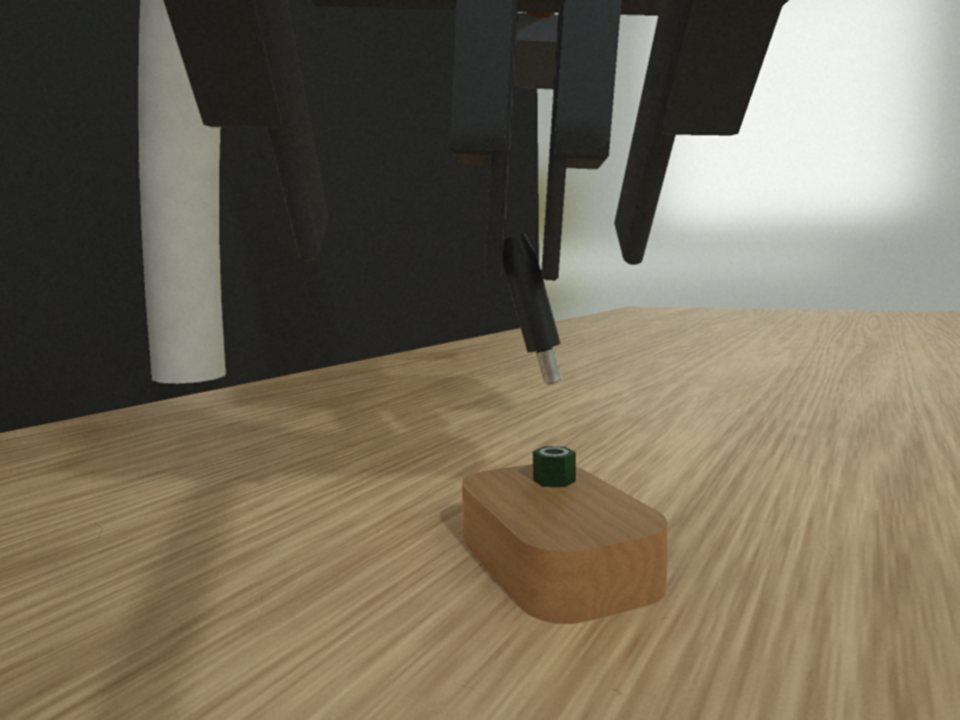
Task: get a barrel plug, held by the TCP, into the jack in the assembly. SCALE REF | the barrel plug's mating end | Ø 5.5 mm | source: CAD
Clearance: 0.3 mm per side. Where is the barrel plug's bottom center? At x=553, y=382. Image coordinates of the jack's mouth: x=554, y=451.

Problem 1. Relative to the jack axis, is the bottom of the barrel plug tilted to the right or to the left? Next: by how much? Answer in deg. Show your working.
Bottom at x=553, y=382
30 mm back along its center line: x=527, y=286
If it were straight, that would be at x=552, y=282
The difference has a component of 25.8 px to the left
At about 3.4 px/mm, that's 25.8 / 3.4 = 7.6 mm
Its top leans asin(7.6 / 30) = 15° that way, so its bottom points to the right
Answer: Right, 15 degrees
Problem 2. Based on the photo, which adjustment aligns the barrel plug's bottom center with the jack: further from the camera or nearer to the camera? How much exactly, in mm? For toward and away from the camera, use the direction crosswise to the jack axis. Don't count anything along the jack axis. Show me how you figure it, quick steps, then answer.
Bottom at x=553, y=382, jack at x=554, y=451
Gap along the axis ≈ 21.3 mm
Pushed straight in, it lands at x=554, y=451
Its miss has a component of 0.0 px further from the camera
Scale that way ≈ 0.97 px/mm
Offset = 0.0 / 0.97 = 0.0 mm
Answer: 0.0 mm
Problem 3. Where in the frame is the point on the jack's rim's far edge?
x=554, y=448
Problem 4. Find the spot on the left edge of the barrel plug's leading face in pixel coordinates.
x=547, y=384
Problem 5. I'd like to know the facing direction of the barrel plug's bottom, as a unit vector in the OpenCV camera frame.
[0.27, 0.96, 0.08]
